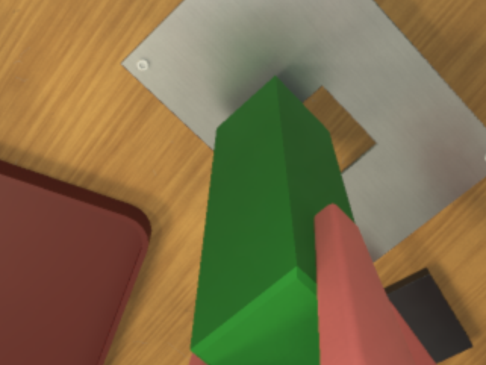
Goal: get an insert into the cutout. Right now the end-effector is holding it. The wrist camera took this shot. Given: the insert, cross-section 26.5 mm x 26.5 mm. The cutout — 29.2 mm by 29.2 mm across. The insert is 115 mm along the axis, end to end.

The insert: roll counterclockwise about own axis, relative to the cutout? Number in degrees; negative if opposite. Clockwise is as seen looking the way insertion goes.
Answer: 0
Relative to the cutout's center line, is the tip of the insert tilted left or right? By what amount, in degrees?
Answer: 0°
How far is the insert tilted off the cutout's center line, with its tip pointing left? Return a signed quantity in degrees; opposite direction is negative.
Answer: 0
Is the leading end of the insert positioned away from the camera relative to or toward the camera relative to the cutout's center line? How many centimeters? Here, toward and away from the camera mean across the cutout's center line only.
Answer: Toward, 1.23 cm
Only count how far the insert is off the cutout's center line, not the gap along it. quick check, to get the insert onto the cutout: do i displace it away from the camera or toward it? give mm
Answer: away from the camera, 12.3 mm
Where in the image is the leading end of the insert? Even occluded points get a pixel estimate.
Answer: x=272, y=128
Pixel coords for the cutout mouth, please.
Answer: x=318, y=142
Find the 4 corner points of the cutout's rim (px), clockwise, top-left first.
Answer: x=260, y=141, x=322, y=86, x=377, y=143, x=315, y=194
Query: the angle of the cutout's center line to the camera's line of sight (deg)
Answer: 23°
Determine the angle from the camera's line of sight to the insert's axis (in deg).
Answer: 21°
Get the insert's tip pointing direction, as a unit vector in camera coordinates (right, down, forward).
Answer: [0.00, -0.40, 0.91]
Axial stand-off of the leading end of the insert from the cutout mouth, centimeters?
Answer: 1.04 cm
